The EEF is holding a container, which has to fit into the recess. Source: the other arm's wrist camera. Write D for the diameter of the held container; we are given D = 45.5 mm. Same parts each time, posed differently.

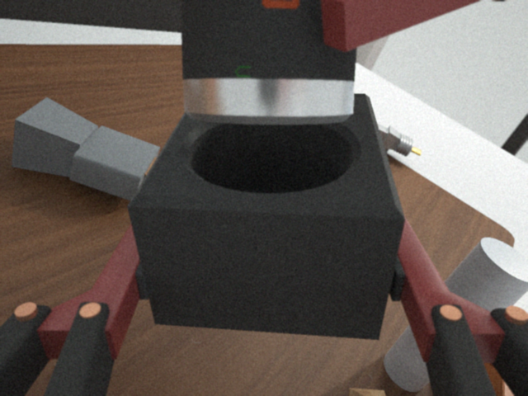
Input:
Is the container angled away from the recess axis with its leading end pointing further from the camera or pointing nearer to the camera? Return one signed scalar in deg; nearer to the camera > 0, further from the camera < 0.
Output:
20.4
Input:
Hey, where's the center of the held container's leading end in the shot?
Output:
(268, 118)
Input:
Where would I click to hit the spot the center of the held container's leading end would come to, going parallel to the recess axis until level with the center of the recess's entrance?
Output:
(268, 147)
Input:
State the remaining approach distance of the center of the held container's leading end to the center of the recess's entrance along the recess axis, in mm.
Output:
8.9 mm

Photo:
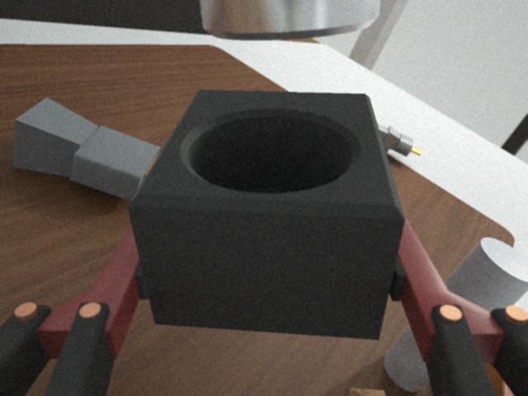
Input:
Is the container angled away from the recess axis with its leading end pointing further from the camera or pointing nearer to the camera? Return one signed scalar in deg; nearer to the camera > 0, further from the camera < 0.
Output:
6.1
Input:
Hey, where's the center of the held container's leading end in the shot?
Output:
(289, 27)
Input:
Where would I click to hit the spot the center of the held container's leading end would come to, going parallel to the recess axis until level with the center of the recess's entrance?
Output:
(287, 132)
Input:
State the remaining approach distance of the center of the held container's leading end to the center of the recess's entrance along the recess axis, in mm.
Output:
30.4 mm

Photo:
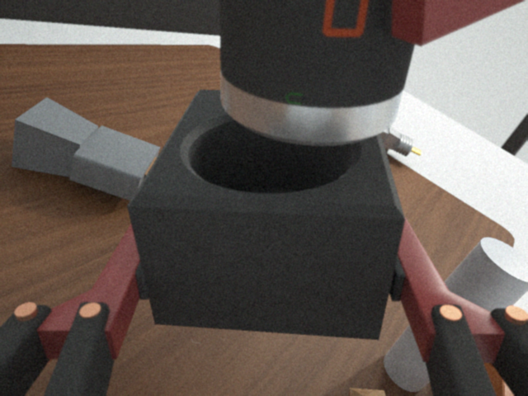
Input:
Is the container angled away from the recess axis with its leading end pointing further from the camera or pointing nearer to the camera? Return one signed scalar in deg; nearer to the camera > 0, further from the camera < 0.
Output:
-1.0
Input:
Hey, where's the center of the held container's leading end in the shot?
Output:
(307, 107)
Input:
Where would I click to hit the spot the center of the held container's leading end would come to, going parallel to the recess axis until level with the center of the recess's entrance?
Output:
(305, 152)
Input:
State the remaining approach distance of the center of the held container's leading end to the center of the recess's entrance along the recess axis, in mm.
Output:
13.2 mm

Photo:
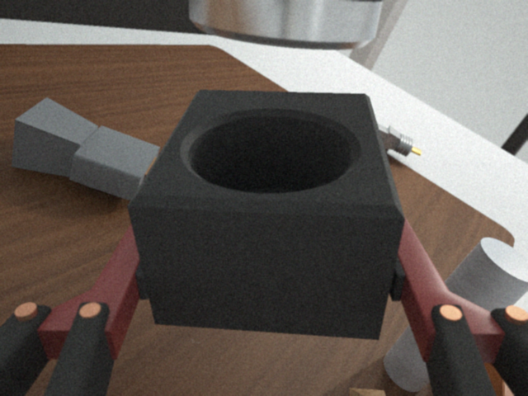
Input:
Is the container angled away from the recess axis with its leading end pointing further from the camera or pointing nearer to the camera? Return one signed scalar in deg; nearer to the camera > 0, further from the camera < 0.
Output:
6.0
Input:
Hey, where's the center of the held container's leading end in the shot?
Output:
(281, 33)
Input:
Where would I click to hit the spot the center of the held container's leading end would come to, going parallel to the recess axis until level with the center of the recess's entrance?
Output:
(280, 144)
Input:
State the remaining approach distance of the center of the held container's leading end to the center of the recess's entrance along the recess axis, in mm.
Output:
30.8 mm
